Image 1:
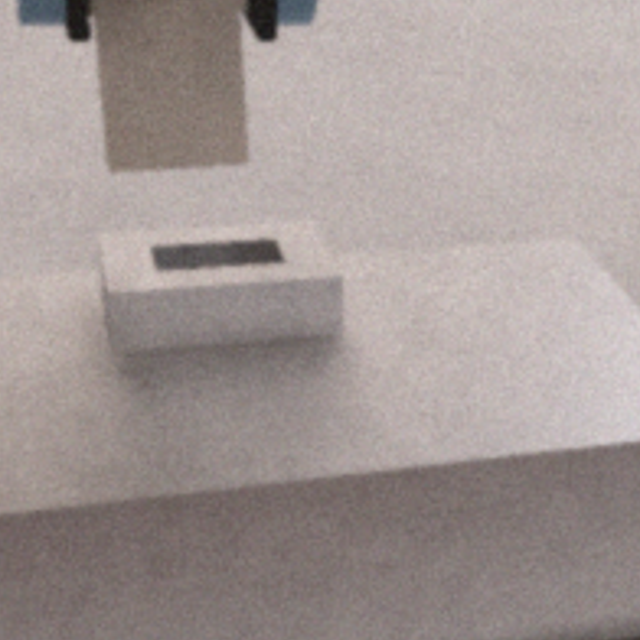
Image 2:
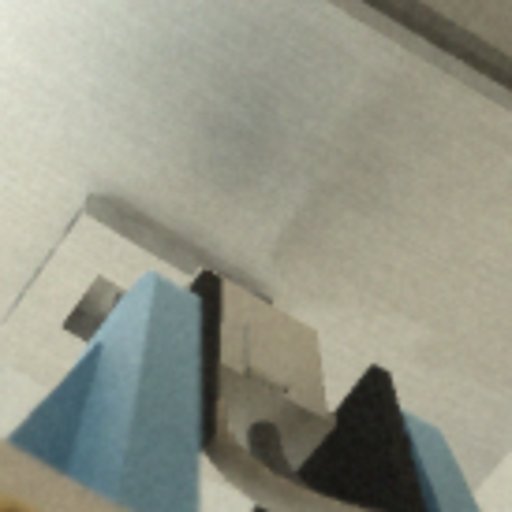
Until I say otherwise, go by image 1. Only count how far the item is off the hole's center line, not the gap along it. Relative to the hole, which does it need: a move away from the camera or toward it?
away

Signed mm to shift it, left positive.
-4.2 mm

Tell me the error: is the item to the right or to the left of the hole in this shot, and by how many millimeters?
To the left, 4.2 millimeters

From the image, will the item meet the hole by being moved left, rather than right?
No
